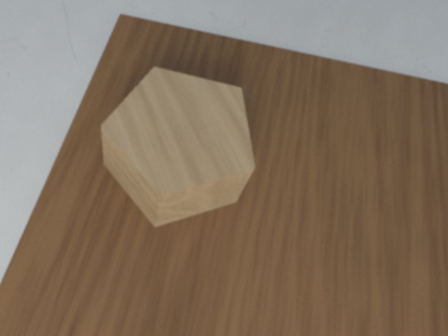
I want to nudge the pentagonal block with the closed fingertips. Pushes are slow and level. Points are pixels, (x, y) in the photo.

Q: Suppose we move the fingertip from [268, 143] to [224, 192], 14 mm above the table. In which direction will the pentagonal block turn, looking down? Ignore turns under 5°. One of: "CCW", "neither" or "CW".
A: CW
